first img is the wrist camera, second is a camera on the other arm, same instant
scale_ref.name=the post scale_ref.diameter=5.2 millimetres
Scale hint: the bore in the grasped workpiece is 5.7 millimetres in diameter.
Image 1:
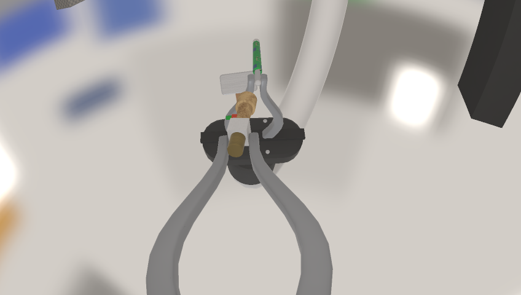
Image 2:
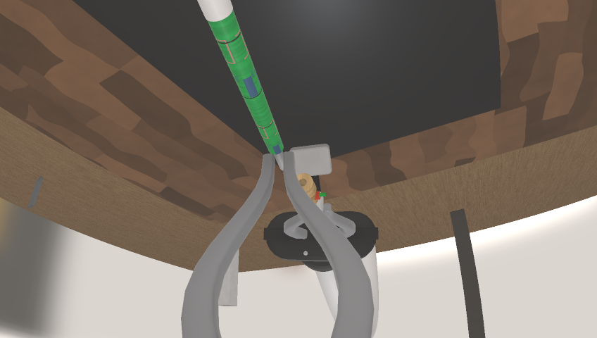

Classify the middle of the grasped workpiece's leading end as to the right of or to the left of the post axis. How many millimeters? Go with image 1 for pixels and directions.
left, 8.1 mm
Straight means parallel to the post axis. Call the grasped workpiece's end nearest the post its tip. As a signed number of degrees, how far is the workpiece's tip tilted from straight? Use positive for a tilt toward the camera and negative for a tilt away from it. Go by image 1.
+6°
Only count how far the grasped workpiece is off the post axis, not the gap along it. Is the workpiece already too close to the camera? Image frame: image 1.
No
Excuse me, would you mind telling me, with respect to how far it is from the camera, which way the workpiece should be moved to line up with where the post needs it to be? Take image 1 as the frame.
Nearer the camera
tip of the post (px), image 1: (257, 83)
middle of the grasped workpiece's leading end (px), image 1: (247, 99)
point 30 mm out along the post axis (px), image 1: (258, 100)
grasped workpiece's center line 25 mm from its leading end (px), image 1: (242, 119)
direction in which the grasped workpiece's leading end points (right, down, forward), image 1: [0.10, -0.67, 0.73]
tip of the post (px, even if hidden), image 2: (284, 167)
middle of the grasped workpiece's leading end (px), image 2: (302, 182)
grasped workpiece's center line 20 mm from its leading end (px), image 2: (309, 194)
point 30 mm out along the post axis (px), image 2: (291, 183)
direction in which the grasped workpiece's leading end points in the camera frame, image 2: [-0.25, -0.45, -0.86]
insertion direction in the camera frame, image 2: [-0.12, -0.38, -0.92]
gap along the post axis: 24.5 mm
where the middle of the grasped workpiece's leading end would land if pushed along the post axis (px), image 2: (297, 168)
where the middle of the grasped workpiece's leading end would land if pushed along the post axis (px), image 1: (248, 85)
